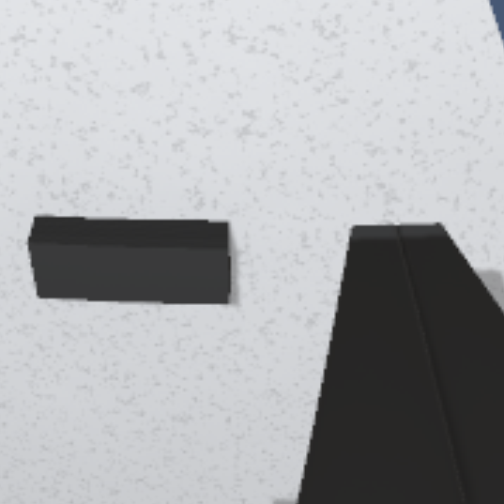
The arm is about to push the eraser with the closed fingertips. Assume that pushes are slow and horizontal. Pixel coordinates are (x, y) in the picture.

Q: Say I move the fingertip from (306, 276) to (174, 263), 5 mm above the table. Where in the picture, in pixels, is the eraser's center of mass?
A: (131, 261)

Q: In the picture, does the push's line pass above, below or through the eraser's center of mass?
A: Through it

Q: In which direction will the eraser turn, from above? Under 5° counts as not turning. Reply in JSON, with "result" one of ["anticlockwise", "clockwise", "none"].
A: {"result": "none"}
